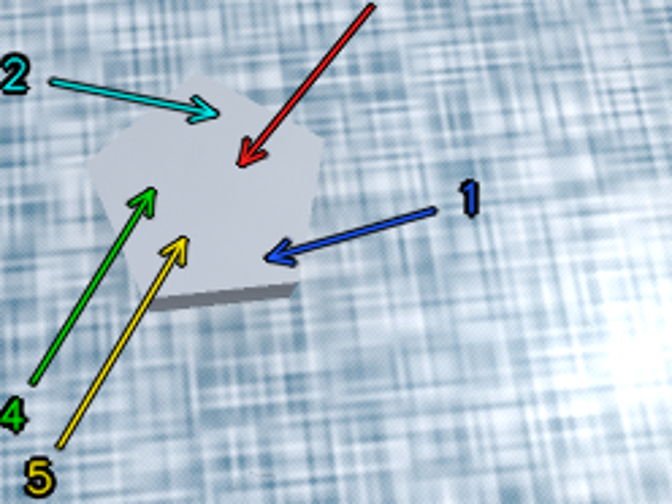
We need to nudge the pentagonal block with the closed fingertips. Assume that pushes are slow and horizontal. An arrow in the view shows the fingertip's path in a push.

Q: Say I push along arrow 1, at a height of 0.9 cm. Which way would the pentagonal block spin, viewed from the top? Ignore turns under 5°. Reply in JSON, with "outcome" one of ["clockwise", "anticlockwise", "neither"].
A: {"outcome": "clockwise"}
